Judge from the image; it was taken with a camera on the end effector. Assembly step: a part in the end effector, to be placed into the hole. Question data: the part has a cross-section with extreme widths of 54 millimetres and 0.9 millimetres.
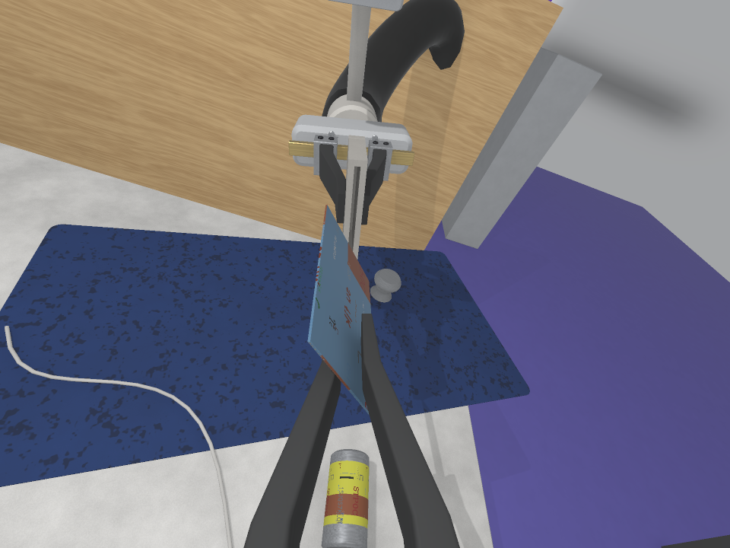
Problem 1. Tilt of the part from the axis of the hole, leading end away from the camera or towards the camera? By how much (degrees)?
0 deg
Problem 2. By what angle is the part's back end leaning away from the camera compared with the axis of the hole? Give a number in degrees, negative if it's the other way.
0
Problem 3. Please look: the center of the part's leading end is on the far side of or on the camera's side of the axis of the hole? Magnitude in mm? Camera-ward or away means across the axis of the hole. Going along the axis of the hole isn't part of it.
Far side, 12.5 mm
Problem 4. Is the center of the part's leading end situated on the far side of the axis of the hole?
Yes
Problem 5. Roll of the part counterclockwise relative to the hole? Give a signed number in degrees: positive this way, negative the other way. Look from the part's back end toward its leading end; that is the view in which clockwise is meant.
29
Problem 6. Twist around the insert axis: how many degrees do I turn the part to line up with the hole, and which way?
29°, clockwise
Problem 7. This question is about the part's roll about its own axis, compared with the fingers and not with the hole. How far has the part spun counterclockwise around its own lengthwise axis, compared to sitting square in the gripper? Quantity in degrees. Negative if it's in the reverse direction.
24
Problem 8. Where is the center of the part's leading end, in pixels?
[349, 246]
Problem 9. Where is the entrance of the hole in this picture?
[353, 217]
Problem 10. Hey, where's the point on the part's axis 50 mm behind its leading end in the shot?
[348, 312]
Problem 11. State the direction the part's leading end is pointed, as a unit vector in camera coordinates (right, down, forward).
[-0.04, -0.62, 0.78]
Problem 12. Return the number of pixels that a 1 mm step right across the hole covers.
1.8
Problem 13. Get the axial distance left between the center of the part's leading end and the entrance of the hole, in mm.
9.1 mm
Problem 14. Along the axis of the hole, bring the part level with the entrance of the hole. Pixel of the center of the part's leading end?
[349, 237]
